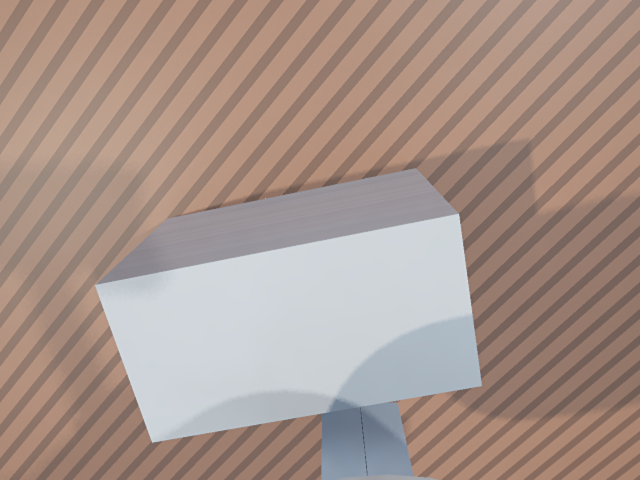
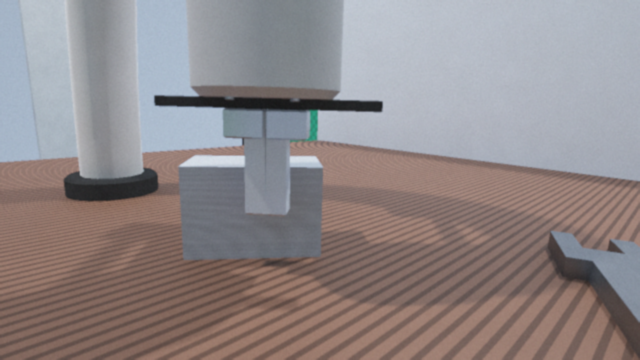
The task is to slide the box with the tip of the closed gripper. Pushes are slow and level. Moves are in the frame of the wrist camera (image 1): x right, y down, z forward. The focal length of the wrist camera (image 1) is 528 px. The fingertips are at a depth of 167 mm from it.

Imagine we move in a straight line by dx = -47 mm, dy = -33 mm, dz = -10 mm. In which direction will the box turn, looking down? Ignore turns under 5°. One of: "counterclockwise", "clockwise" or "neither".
clockwise

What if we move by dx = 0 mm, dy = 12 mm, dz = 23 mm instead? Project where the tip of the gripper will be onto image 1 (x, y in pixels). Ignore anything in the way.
(355, 427)

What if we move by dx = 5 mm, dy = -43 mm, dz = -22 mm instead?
(385, 288)
